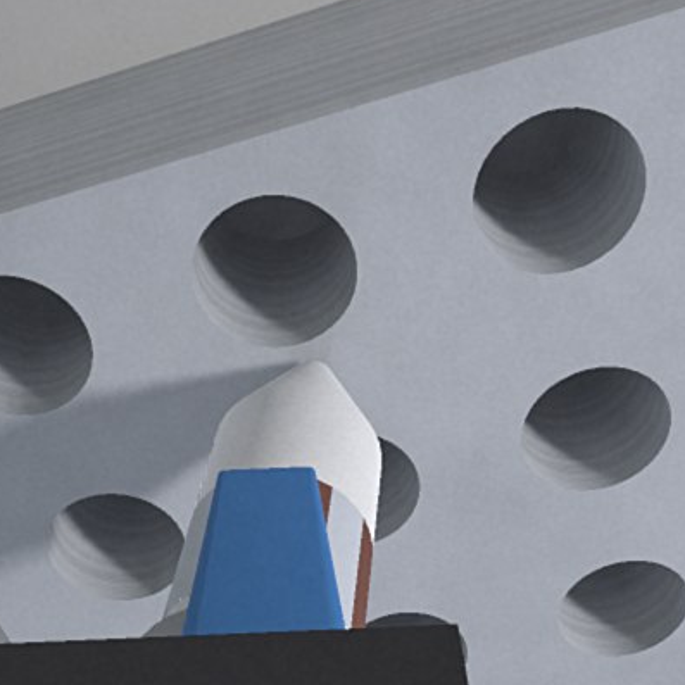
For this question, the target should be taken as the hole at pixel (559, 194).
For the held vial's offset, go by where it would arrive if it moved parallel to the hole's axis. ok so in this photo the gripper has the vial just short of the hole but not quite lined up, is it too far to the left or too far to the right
too far to the left
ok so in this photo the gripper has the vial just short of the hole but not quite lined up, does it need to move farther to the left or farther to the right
farther to the right
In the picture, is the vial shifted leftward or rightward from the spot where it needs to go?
It's shifted leftward.
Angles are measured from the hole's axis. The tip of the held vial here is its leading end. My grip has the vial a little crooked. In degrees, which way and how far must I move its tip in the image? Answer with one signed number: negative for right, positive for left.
7°
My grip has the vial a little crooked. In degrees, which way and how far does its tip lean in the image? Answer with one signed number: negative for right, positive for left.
-7°
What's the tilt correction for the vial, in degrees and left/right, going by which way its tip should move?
7° left
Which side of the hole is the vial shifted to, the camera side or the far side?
The far side, 17.0 mm.
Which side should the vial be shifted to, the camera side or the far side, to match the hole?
The camera side, 17.0 mm.
